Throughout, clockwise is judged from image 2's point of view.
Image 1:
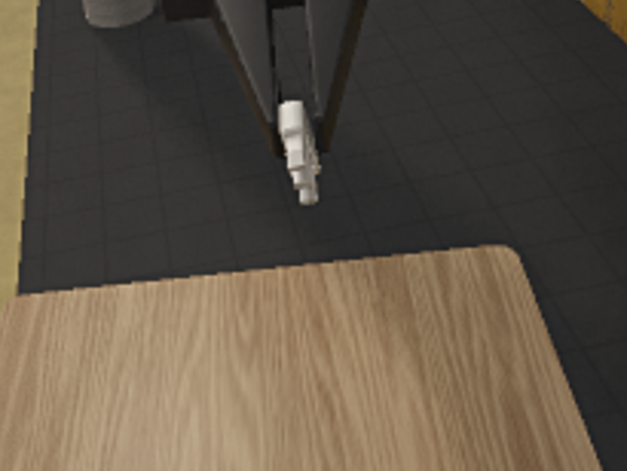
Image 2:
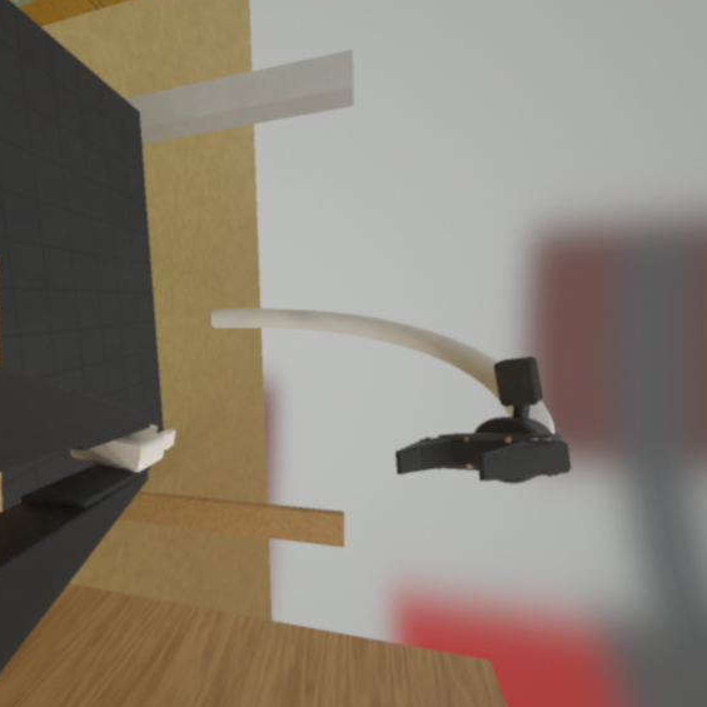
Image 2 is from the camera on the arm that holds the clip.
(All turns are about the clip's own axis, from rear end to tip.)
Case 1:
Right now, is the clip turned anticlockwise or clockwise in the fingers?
clockwise
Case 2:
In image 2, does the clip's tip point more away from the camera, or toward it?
away
